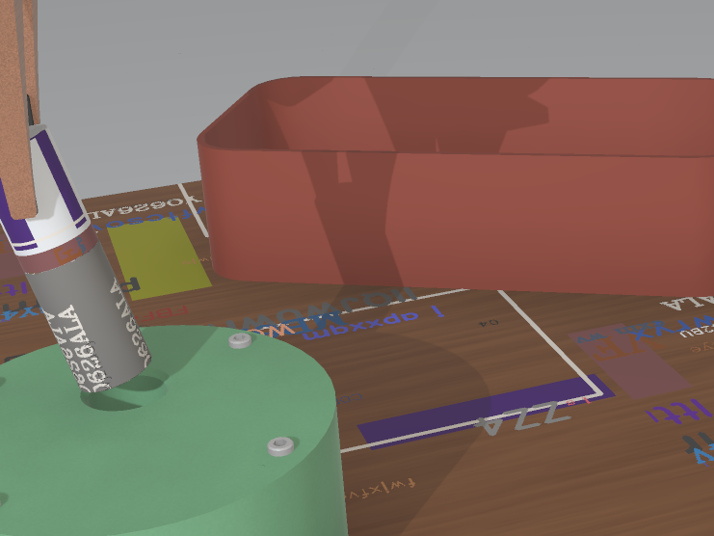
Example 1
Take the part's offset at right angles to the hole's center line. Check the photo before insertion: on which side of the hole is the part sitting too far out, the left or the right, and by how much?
The left, 2.1 mm
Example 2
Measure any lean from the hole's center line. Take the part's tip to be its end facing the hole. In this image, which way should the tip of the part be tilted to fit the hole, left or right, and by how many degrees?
Left, 15 degrees
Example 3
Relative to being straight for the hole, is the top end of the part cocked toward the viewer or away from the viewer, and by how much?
Away from the viewer, 4°
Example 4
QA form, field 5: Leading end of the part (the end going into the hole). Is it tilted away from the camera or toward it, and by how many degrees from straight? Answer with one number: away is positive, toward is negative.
-4°
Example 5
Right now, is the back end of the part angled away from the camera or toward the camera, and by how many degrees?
Away from the camera, 4 degrees
